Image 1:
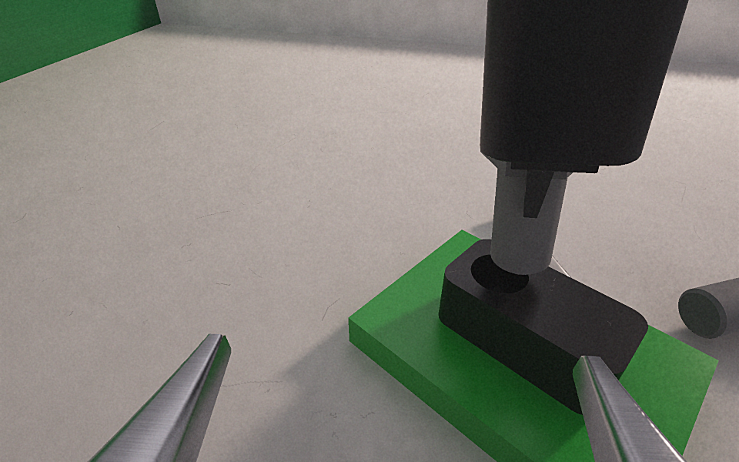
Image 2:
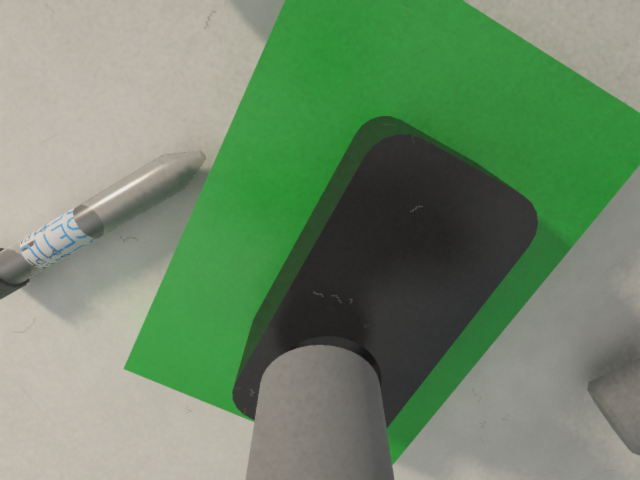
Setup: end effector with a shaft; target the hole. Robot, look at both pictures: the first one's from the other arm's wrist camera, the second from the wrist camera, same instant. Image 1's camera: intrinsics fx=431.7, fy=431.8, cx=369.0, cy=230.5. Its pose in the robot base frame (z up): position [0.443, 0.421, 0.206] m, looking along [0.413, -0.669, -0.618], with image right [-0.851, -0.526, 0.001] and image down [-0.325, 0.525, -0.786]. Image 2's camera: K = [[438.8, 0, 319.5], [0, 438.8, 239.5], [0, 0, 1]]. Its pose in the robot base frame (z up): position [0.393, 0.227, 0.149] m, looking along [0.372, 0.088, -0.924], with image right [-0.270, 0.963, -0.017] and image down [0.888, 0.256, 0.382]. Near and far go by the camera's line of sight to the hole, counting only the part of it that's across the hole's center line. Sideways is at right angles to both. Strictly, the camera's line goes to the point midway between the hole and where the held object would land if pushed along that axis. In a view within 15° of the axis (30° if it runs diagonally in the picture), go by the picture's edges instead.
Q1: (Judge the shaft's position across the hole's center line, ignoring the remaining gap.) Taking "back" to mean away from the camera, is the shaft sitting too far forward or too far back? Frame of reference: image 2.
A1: too far forward
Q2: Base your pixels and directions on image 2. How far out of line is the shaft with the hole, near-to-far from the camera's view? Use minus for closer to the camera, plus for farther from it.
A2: -7.8 mm
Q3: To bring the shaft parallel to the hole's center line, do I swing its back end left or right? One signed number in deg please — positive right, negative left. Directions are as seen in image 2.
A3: -1
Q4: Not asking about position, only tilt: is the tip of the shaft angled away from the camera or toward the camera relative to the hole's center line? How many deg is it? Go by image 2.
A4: toward, 6°
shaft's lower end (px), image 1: [519, 257]
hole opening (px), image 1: [499, 272]
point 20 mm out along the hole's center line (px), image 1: [507, 242]
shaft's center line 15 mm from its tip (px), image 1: [523, 233]
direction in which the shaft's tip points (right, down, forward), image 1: [0.10, 0.79, 0.60]
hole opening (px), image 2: [328, 380]
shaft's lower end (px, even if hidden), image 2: [319, 384]
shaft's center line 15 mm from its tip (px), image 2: [319, 438]
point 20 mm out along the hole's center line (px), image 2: [328, 440]
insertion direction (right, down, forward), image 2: [0.02, -0.38, 0.92]
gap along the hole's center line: 10.5 mm
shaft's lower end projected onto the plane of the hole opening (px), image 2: [320, 357]
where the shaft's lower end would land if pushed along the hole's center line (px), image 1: [515, 273]
